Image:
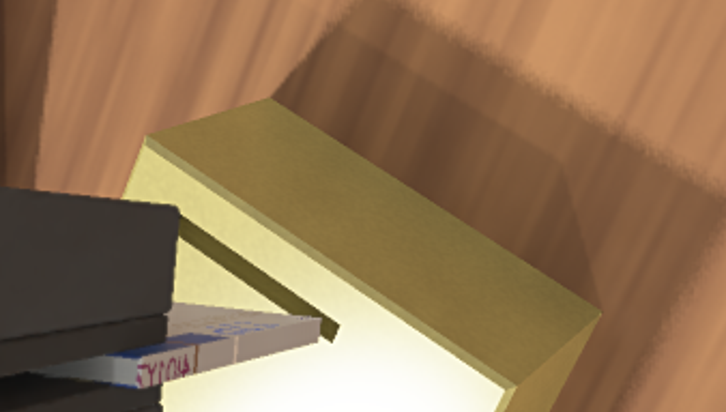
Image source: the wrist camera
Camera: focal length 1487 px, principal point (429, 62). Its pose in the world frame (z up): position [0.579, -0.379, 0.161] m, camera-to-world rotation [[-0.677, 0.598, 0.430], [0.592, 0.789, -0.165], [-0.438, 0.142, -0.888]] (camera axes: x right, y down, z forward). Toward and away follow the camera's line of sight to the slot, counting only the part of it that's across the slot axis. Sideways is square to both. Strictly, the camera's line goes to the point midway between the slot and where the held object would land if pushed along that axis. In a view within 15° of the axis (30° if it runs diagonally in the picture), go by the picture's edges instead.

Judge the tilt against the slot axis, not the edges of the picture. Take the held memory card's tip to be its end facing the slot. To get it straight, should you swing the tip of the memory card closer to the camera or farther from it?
closer
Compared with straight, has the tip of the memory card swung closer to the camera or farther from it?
farther
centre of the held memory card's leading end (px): (195, 315)
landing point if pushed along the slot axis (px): (354, 235)
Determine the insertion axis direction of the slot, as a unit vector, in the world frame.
[0.00, 0.00, -1.00]
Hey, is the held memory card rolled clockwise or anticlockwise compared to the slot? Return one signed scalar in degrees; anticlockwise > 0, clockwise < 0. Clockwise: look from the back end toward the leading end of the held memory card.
27
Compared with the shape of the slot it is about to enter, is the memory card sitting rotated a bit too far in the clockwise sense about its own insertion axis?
No
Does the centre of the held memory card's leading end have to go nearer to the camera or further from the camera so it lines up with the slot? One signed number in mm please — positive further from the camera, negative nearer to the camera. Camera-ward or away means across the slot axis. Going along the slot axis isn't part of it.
14.6
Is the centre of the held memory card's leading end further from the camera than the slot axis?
no
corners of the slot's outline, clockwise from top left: (170, 206), (340, 325), (332, 344), (162, 225)
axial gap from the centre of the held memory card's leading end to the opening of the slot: 29.2 mm
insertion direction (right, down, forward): [0.44, -0.14, 0.89]
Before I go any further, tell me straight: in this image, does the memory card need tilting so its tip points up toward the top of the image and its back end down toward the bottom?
Yes
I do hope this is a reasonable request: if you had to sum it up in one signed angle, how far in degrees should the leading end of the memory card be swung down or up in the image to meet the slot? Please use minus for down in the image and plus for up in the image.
+8°
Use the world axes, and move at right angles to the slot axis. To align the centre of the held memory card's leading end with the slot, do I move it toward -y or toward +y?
-y
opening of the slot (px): (249, 273)
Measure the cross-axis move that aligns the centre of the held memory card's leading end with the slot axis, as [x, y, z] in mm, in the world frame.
[14.0, -4.2, 0.0]
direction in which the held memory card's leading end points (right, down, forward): [0.30, 0.08, 0.95]
